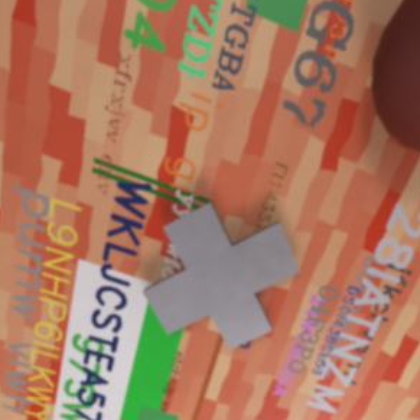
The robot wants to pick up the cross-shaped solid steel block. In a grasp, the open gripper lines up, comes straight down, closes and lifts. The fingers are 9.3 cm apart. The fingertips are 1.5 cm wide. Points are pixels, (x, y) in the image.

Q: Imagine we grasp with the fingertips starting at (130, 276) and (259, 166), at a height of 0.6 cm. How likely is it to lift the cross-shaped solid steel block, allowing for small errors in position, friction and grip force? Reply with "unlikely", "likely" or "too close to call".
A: too close to call
